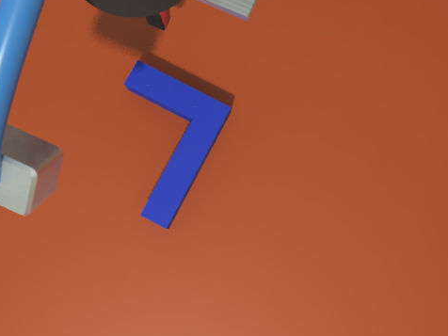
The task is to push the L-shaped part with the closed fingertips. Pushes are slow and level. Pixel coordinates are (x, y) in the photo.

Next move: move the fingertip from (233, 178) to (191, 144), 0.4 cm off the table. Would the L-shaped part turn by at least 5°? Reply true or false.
false
